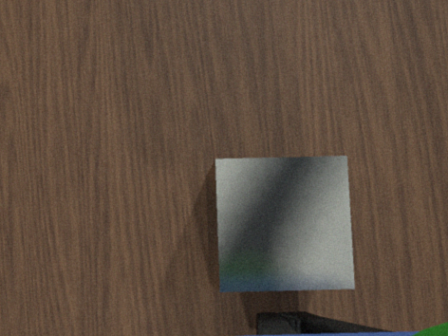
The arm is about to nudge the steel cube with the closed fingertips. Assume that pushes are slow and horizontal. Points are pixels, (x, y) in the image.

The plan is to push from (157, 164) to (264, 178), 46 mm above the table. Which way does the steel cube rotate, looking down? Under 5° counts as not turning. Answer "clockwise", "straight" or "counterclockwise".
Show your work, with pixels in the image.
In the image, it goes mostly right.
The center of mass is at (271, 225). Projected to the push's height, it's at (281, 223).
The push's line passes above the center of mass.
Pushing right, above the center of mass, turns it clockwise.
Answer: clockwise
